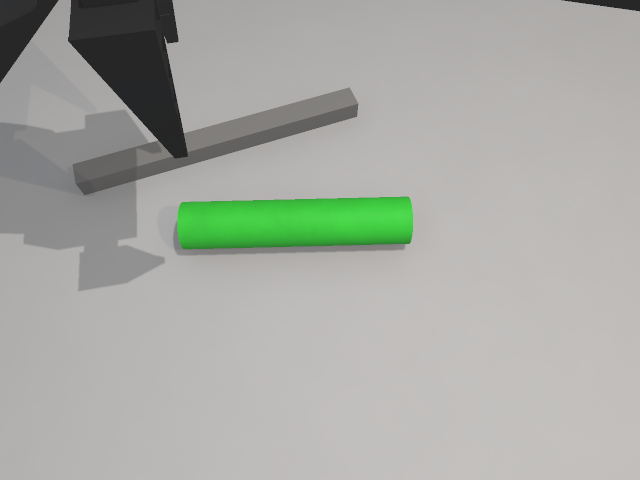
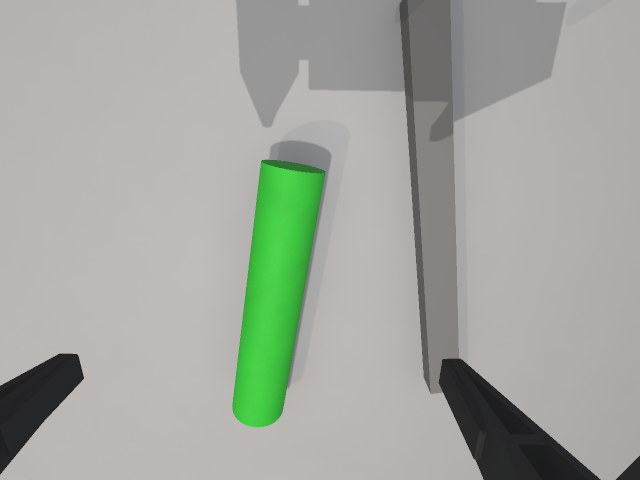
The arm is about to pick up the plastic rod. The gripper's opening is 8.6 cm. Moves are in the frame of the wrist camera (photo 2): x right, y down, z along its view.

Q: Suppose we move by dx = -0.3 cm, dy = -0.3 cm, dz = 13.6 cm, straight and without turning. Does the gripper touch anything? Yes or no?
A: No

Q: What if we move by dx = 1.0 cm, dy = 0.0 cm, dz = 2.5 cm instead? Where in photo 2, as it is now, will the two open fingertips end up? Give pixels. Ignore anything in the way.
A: [171, 335] and [443, 339]

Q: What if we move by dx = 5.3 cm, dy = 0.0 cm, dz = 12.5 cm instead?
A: [313, 289] and [454, 291]

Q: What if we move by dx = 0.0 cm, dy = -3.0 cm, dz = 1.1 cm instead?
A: [109, 239] and [426, 243]

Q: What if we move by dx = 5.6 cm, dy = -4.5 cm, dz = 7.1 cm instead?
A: [317, 207] and [508, 210]

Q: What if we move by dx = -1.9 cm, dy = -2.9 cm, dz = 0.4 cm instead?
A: [16, 243] and [359, 248]

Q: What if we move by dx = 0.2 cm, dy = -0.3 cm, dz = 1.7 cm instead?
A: [129, 333] and [426, 337]
